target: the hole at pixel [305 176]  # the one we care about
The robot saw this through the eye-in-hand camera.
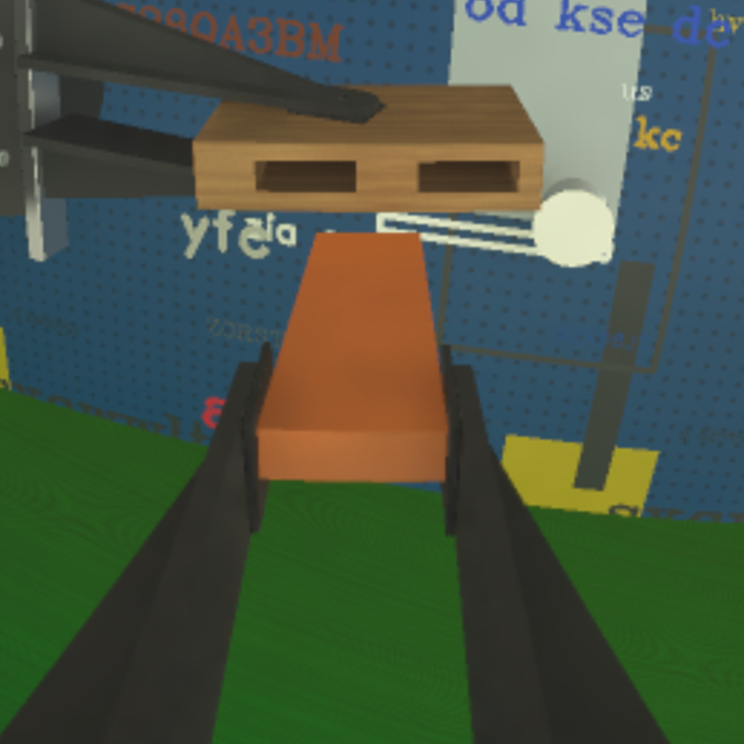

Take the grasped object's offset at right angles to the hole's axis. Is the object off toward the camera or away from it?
away

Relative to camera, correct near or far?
Near

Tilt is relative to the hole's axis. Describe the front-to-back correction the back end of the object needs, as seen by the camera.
Leaning away from the camera

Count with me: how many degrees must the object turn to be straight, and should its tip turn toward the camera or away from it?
8 degrees, toward the camera.

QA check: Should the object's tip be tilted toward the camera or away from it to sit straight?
The tip should be tilted 8° toward the camera.

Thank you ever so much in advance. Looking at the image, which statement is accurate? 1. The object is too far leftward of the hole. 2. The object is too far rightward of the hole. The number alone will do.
2

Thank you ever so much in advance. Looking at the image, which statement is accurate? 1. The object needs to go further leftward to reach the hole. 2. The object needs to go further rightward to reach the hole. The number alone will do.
1
